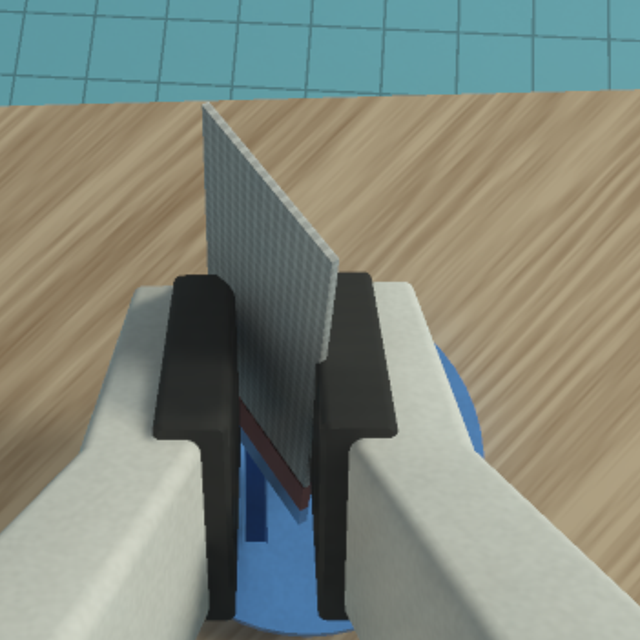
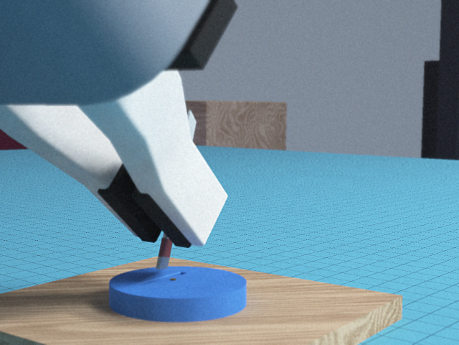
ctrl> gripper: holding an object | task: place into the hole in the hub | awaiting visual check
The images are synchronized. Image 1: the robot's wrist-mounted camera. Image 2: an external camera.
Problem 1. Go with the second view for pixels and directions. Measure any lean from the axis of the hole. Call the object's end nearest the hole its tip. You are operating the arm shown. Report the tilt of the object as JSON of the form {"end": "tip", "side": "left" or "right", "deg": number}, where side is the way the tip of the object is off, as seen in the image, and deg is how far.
{"end": "tip", "side": "left", "deg": 11}
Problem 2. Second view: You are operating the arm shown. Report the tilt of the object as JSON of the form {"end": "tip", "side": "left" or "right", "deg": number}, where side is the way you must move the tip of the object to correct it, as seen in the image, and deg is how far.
{"end": "tip", "side": "right", "deg": 11}
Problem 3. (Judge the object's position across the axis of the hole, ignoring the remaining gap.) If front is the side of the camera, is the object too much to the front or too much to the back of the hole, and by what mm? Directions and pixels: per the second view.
Too much to the front, 1 mm.
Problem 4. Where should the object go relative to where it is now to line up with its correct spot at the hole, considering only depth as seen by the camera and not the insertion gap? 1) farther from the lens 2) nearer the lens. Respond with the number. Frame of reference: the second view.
1
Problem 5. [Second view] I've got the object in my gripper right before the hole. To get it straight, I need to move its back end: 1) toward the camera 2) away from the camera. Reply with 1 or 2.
1
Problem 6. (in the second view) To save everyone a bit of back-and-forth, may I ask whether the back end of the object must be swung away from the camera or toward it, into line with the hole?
Toward
